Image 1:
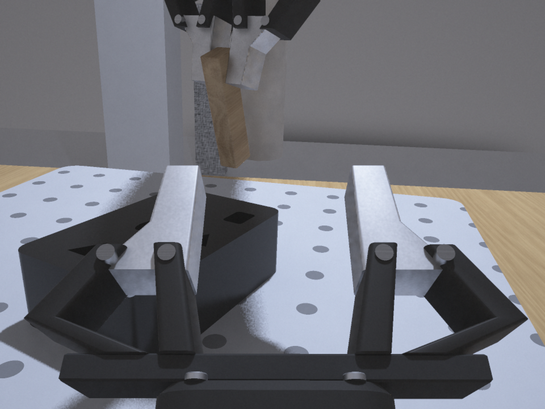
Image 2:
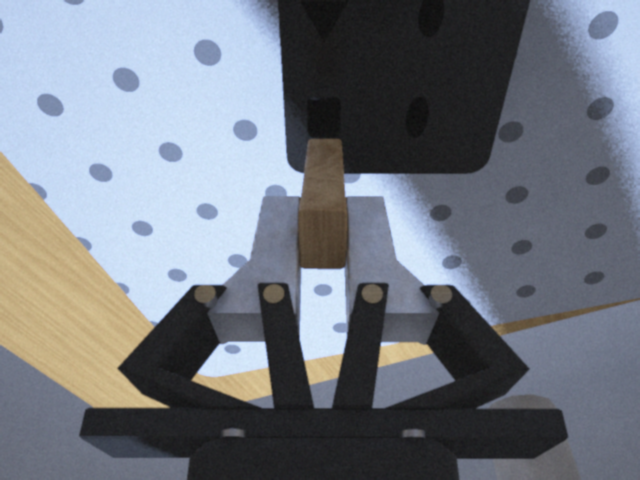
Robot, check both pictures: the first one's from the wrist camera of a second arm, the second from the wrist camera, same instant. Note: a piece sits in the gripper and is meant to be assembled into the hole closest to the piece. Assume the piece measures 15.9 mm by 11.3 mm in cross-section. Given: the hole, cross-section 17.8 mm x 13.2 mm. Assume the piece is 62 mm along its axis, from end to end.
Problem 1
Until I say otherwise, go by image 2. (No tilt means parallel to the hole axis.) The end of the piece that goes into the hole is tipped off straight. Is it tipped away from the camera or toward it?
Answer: away
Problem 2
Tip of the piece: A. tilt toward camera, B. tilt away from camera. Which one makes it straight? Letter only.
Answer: A
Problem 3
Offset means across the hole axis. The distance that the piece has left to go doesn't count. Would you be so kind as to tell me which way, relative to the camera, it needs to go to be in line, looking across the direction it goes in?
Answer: Away from the camera
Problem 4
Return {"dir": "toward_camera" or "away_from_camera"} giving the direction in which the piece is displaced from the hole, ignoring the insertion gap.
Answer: {"dir": "toward_camera"}
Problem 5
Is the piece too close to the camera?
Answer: Yes.
